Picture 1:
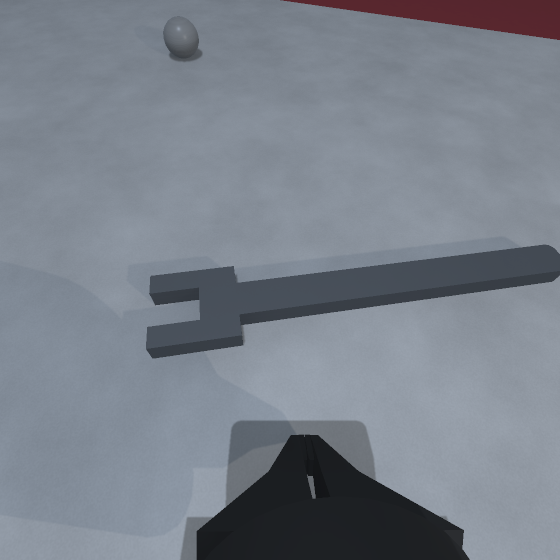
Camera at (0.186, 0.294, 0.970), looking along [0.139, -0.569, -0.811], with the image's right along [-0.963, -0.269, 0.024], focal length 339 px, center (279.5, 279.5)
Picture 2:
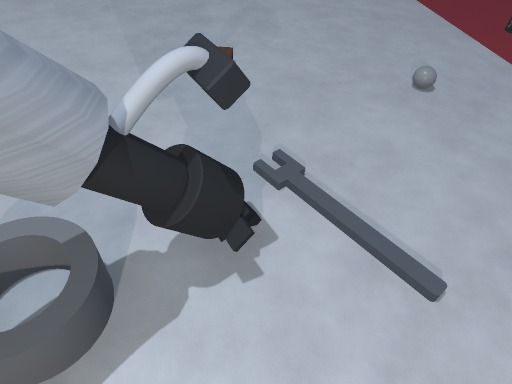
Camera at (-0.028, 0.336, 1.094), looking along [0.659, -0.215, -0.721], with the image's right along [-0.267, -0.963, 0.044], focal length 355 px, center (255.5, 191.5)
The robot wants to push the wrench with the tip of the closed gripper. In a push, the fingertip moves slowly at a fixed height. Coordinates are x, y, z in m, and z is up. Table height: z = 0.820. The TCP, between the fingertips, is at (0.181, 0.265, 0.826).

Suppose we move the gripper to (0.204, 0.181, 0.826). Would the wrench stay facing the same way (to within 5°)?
No
